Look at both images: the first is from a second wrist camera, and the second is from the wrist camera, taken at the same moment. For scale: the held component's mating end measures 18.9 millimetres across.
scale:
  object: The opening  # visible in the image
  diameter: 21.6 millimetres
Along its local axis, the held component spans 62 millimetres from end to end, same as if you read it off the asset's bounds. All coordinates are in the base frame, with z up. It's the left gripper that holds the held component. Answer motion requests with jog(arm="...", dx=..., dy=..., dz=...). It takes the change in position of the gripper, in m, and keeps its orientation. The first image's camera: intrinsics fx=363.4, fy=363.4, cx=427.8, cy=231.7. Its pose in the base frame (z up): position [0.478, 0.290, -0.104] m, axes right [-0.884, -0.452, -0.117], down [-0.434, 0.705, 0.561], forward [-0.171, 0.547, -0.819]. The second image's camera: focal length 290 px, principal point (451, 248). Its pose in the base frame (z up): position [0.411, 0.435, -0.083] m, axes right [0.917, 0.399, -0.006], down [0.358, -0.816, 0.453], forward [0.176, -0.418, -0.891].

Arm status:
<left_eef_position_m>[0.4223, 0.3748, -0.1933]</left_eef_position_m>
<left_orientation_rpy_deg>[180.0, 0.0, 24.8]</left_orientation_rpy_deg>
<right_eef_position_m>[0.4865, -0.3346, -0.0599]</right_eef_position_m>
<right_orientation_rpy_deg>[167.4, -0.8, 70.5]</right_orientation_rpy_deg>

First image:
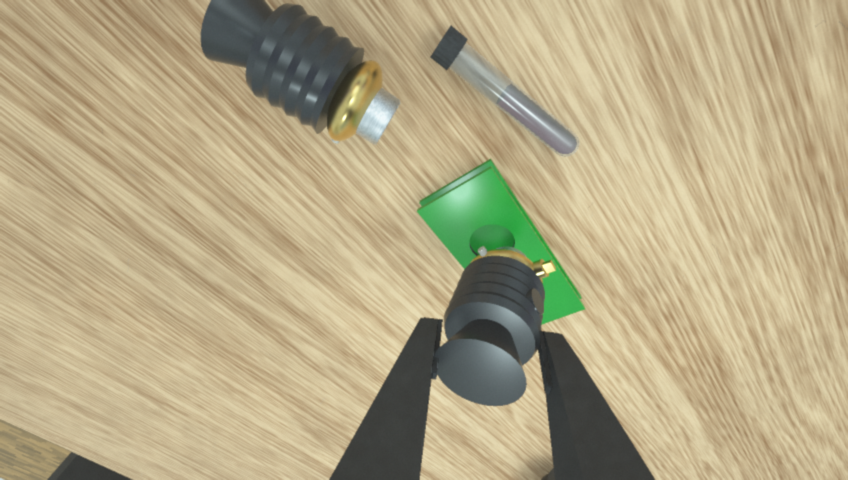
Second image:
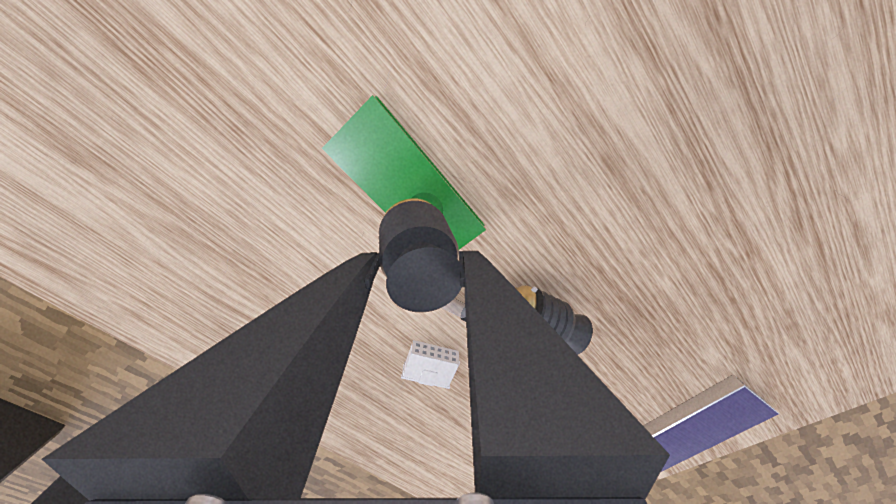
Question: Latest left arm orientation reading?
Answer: [180.0, 0.0, 24.8]
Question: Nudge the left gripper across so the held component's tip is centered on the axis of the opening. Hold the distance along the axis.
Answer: jog(arm="left", dx=0.0066, dy=0.0024, dz=0.0000)
